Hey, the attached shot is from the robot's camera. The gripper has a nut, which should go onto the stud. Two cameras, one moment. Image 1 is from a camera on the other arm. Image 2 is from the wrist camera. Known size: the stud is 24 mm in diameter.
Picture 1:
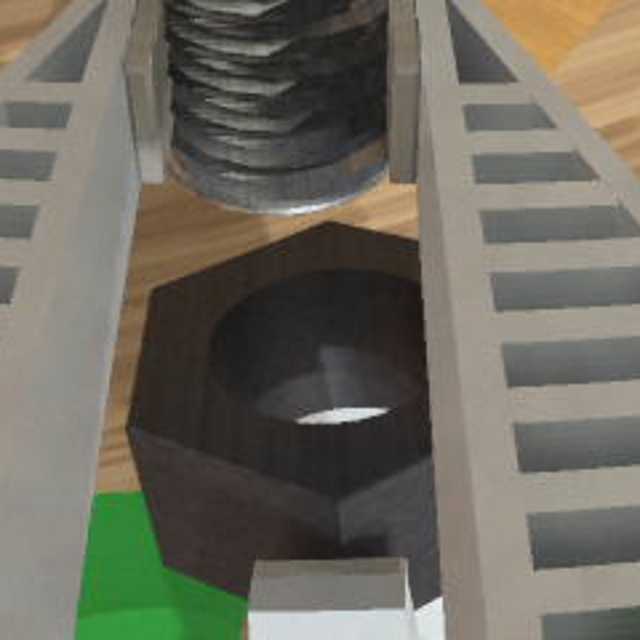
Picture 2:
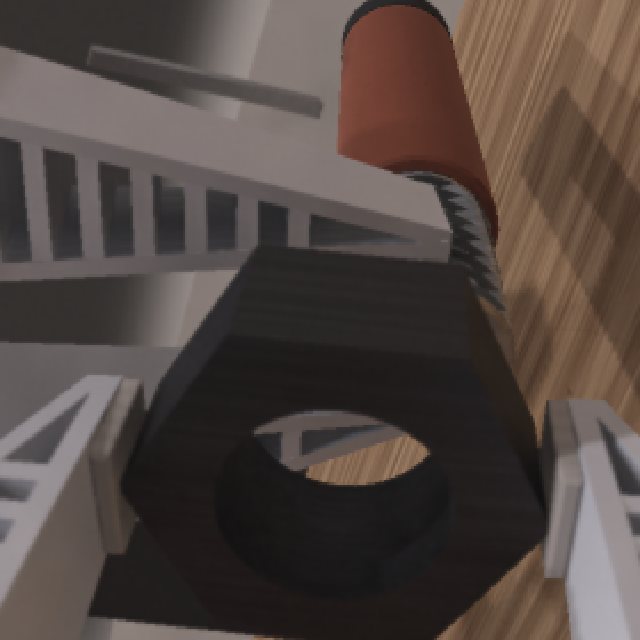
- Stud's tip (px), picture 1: (282, 150)
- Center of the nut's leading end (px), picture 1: (331, 340)
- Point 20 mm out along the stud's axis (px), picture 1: (289, 303)
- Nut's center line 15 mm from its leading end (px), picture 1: (345, 446)
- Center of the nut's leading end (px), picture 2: (346, 402)
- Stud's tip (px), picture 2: (430, 363)
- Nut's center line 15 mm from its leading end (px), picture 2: (337, 479)
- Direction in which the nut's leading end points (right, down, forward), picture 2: [0.02, -0.44, 0.90]
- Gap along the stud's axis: 15.3 mm
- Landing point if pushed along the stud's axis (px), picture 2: (347, 330)
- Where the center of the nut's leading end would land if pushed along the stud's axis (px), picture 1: (328, 217)

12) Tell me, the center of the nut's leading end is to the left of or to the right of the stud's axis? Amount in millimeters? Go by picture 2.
10.6 mm left

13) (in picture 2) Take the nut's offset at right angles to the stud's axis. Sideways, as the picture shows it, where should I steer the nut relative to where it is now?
Further right

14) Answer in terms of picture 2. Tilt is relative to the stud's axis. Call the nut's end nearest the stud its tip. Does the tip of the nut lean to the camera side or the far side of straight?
It leans to the far side, by 5°.

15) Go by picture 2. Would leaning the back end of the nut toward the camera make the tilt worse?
Yes

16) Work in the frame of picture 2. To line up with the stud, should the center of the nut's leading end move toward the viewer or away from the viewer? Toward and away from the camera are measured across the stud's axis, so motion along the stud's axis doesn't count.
Away

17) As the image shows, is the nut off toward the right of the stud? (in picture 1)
Yes
